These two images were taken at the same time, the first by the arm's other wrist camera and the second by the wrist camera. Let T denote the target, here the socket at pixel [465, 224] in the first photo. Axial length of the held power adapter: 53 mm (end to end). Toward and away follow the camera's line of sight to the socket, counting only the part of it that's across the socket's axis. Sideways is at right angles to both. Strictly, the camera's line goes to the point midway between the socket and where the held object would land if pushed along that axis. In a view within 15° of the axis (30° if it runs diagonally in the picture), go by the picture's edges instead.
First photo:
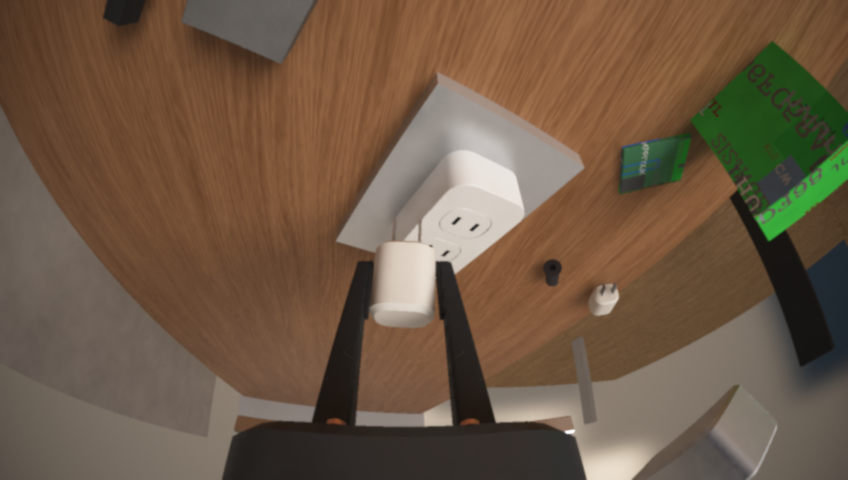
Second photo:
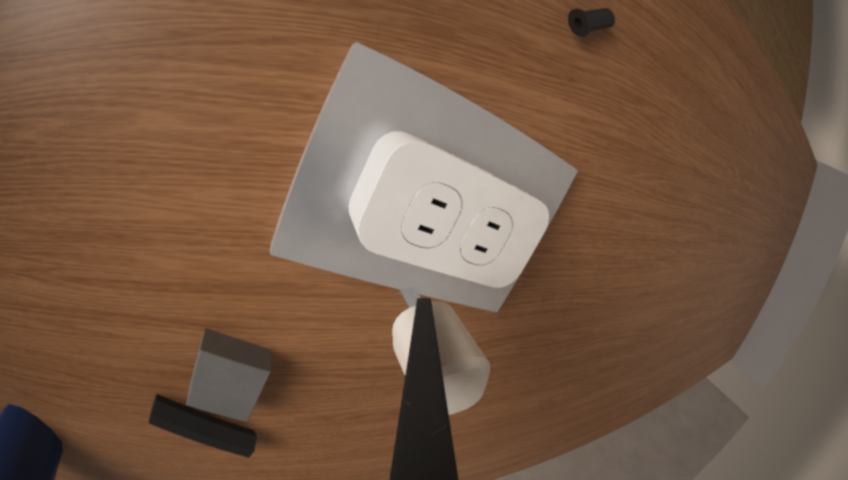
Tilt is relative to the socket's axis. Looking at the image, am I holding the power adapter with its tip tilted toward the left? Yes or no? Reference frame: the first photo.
No
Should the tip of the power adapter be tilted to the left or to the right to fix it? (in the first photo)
The tip should be tilted to the left.
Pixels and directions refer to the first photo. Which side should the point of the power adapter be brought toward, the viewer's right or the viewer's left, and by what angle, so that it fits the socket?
The viewer's left, 2°
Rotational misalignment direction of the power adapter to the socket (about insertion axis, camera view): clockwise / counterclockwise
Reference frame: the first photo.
counterclockwise
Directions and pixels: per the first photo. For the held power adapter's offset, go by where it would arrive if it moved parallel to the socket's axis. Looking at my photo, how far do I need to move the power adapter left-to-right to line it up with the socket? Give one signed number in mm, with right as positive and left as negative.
+31 mm
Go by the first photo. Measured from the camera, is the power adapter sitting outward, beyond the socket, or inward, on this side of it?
Inward
